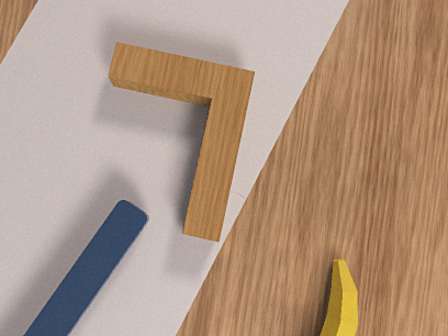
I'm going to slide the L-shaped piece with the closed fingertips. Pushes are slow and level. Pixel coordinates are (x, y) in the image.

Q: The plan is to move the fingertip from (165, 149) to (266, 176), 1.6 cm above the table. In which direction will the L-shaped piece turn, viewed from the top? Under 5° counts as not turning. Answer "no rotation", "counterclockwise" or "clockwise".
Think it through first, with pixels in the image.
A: In the image, it goes mostly right.
The center of mass is at (197, 123).
The push's line passes below the center of mass.
Pushing right, below the center of mass, turns it counterclockwise.
Answer: counterclockwise
